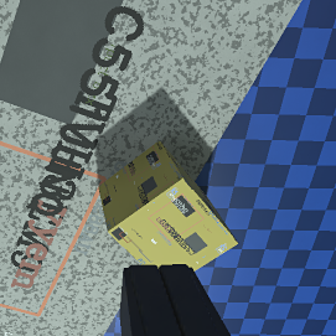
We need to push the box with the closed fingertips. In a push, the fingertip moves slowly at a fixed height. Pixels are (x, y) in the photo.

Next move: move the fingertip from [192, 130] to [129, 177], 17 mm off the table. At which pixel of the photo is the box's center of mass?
[162, 212]

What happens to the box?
It slides, and turns counterclockwise by about 45° (seen from above).
